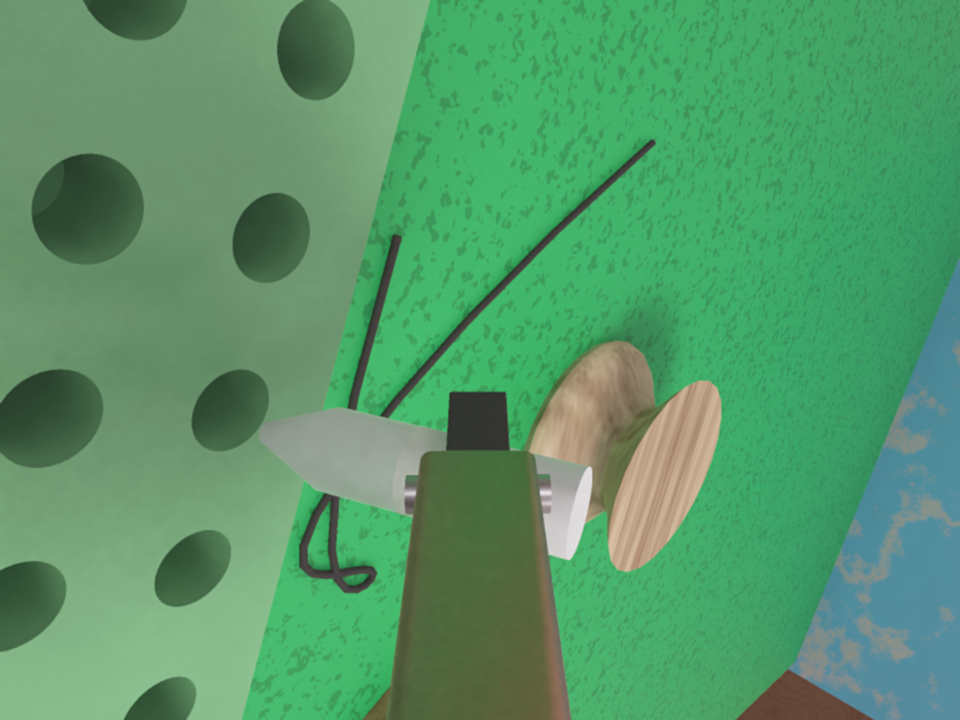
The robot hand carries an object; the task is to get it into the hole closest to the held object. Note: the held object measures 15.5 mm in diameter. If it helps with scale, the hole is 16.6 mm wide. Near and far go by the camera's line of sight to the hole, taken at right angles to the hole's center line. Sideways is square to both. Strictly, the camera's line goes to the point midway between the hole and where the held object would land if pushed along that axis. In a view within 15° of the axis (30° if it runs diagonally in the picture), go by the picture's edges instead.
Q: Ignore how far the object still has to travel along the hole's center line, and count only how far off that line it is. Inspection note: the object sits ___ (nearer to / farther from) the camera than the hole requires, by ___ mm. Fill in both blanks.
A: Farther from, 3.2 mm
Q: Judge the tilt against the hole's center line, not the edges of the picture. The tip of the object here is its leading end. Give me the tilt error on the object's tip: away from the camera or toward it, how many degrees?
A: Toward the camera, 13°
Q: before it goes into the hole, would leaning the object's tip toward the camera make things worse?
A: yes
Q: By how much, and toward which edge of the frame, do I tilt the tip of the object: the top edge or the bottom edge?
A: 17° toward the top edge
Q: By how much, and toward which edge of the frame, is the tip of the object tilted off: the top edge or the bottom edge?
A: 17° toward the bottom edge
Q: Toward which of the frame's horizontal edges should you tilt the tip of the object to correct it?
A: Toward the top edge
